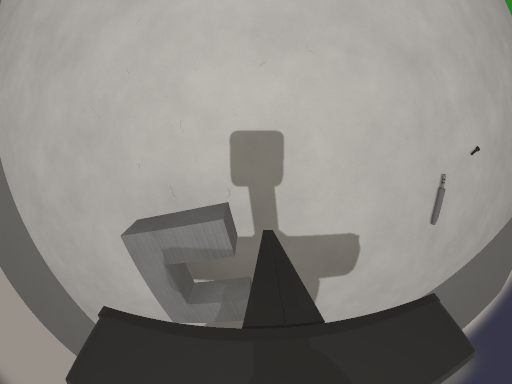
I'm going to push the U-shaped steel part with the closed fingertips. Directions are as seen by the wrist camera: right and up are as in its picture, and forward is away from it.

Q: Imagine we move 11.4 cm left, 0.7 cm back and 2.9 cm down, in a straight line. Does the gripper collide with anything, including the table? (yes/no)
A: yes

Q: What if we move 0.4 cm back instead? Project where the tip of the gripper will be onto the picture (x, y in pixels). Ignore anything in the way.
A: (268, 235)

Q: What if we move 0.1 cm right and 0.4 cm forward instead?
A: (268, 232)

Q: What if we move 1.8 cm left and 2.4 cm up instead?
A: (240, 197)

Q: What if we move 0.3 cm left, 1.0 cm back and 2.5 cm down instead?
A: (263, 273)
